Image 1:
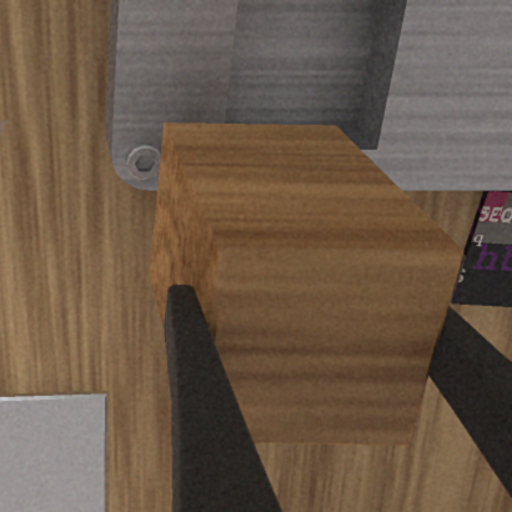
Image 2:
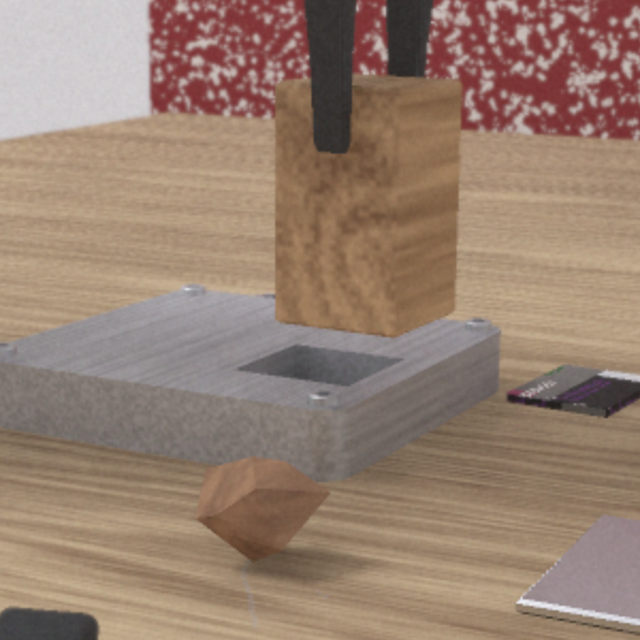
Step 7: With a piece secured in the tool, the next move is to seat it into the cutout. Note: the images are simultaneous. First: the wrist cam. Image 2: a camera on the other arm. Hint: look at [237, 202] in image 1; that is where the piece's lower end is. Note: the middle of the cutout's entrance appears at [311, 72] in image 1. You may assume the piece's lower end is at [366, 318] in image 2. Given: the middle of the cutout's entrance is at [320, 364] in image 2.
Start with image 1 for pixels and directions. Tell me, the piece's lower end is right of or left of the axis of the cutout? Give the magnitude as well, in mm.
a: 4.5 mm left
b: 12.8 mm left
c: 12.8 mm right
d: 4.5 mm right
b

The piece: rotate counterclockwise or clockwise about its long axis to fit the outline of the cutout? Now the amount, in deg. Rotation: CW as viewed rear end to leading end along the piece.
Counterclockwise, 1°

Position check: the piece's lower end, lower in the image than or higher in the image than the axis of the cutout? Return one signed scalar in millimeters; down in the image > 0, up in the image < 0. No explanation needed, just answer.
+16.9

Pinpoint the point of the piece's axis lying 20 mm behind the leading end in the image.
[268, 257]

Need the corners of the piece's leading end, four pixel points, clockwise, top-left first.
[167, 125], [329, 128], [301, 272], [153, 270]

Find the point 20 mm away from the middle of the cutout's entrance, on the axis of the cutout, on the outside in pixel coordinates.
[351, 107]

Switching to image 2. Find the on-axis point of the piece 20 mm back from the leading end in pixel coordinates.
[368, 215]

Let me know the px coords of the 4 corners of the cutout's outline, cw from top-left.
[233, 369], [296, 344], [405, 359], [347, 386]

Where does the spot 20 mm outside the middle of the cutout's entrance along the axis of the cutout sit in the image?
[321, 268]

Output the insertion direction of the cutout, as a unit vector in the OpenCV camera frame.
[-0.02, 0.96, 0.27]

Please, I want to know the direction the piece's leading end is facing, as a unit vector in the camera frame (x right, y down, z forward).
[-0.02, 0.96, 0.27]

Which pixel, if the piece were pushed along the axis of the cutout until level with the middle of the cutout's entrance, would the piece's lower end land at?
[365, 388]

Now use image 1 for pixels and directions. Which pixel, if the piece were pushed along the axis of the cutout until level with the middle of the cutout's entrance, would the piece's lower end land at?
[220, 171]
